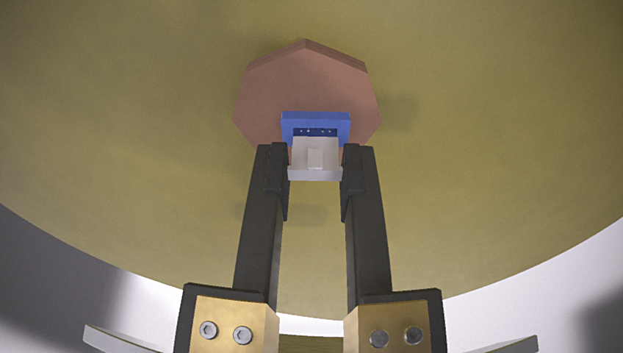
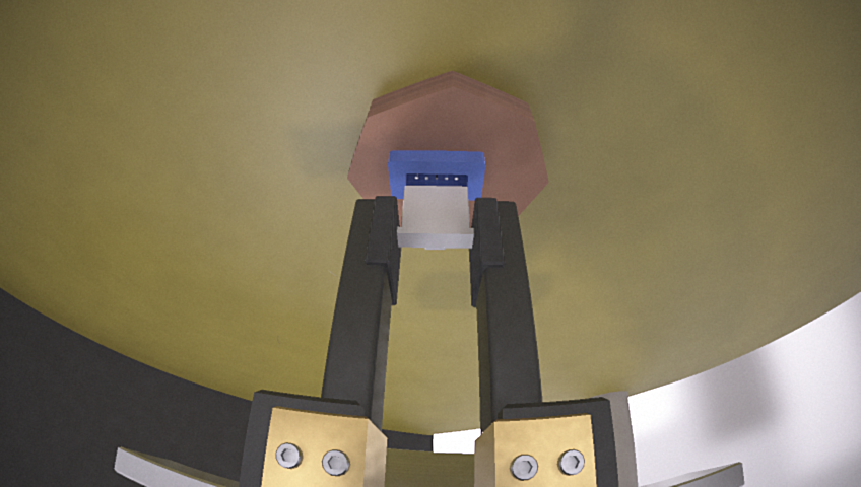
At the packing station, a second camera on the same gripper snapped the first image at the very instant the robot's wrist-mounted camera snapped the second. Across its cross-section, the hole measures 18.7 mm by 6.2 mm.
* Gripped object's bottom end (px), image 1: [315, 141]
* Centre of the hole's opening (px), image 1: [315, 133]
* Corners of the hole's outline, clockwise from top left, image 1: [292, 127], [338, 128], [337, 139], [293, 138]
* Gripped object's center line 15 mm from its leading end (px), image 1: [315, 169]
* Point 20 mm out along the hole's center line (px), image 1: [314, 170]
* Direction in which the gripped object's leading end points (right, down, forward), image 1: [0.03, -0.79, 0.61]
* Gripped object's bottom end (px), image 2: [436, 191]
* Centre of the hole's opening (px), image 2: [436, 181]
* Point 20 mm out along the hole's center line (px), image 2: [435, 234]
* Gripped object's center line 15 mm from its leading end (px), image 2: [435, 232]
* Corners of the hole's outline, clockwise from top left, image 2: [404, 173], [468, 174], [466, 189], [405, 188]
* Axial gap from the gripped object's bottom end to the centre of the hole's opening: 4.5 mm
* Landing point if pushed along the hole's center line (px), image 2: [436, 181]
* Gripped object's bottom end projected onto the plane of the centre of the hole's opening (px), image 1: [315, 133]

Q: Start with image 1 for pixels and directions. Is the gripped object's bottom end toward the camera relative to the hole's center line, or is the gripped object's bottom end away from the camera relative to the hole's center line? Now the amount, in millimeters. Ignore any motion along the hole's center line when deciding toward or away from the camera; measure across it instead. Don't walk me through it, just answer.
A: Away, 0.1 mm

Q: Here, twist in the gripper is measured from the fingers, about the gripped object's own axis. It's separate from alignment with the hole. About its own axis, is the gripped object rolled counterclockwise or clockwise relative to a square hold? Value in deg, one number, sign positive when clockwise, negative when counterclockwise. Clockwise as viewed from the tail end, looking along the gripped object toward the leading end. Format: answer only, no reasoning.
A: 0.0

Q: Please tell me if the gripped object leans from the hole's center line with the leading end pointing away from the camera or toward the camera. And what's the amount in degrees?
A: Toward, 0.2°
